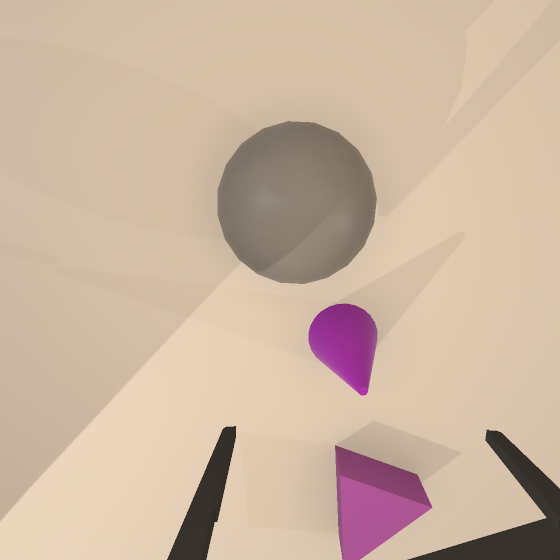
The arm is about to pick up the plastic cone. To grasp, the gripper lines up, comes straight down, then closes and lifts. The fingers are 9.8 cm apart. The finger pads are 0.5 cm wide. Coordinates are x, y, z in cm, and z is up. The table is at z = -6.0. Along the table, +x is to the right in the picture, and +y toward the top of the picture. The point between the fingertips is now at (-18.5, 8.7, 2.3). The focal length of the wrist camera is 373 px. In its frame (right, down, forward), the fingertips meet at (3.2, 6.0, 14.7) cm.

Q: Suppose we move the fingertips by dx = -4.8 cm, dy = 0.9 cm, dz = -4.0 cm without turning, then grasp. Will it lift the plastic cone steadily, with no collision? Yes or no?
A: No

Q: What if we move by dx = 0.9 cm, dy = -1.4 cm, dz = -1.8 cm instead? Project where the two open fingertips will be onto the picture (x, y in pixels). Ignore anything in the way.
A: (262, 432) and (481, 435)

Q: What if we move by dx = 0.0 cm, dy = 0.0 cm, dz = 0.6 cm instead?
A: (234, 441) and (494, 445)
